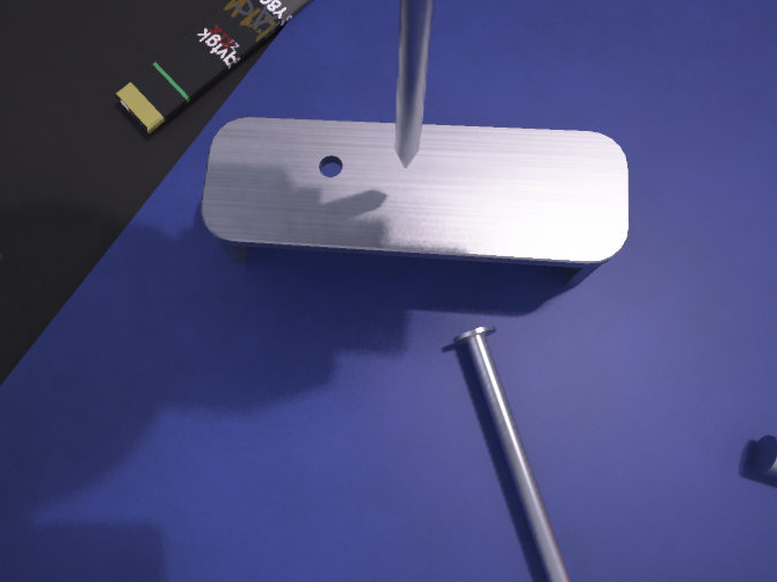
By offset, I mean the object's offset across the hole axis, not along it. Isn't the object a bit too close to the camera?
Yes
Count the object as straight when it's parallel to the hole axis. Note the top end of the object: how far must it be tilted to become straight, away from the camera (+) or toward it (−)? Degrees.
-3°
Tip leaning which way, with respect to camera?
Toward the camera.
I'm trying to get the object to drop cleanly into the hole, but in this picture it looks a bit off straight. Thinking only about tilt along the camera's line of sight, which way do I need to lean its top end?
Toward the camera
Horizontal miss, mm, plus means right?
16 mm
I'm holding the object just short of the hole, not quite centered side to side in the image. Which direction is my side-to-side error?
Rightward.
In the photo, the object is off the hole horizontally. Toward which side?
The right side
